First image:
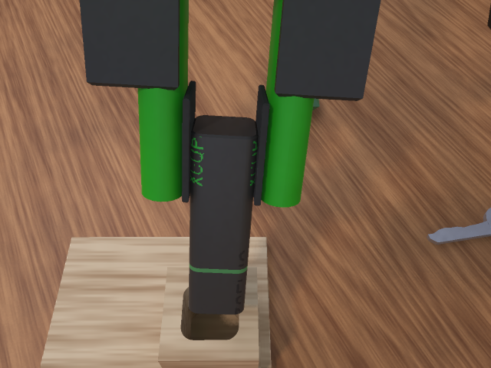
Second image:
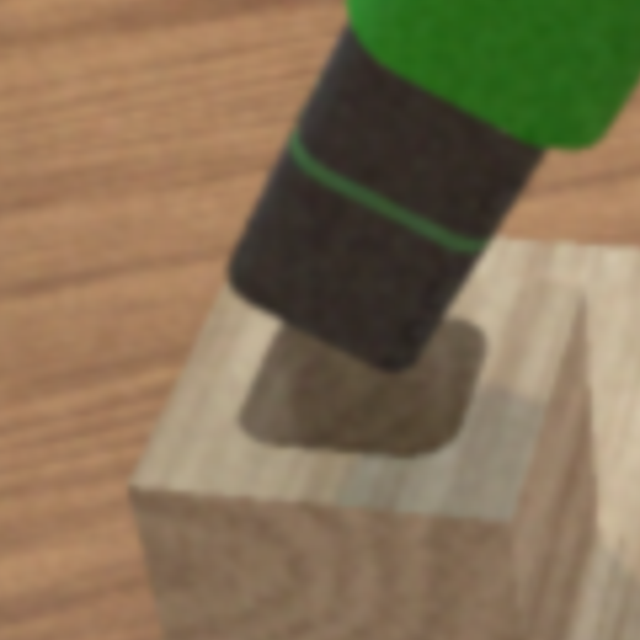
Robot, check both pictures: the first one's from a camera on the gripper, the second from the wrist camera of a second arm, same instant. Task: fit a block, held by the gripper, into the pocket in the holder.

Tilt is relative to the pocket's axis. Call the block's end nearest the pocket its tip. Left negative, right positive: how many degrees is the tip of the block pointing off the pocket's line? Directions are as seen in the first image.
-8°

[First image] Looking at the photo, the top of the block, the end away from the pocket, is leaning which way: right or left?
right

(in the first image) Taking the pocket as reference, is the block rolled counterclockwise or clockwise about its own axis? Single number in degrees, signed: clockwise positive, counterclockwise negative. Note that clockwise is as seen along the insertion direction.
0

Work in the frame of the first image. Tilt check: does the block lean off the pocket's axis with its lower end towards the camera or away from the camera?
Towards

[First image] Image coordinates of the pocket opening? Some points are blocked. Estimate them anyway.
(210, 311)

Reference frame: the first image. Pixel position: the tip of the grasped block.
(216, 296)

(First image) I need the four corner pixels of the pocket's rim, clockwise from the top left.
(183, 284), (239, 284), (238, 340), (179, 340)

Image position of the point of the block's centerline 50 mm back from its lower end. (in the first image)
(223, 160)

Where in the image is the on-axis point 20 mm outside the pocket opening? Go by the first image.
(207, 290)

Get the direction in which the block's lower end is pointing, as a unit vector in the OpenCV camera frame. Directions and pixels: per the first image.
[-0.07, 0.90, 0.43]

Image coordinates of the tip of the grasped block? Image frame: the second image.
(339, 273)

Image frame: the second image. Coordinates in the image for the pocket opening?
(365, 380)

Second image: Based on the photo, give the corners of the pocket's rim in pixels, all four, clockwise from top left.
(287, 303), (499, 321), (450, 462), (224, 442)

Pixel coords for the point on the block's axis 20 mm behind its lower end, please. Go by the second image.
(426, 118)

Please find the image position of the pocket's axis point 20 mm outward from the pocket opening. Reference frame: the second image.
(340, 199)

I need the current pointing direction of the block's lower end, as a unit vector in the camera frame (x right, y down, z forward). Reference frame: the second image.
[-0.46, 0.53, 0.72]

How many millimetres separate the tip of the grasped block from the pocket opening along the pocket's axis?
14.2 mm

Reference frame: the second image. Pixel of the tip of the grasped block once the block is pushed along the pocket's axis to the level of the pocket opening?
(357, 400)

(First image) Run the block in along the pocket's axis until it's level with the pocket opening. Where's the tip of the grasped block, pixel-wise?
(218, 311)

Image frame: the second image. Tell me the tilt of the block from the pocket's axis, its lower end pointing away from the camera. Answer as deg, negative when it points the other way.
14

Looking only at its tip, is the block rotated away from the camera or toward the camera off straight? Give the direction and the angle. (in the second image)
Away from the camera, 14°
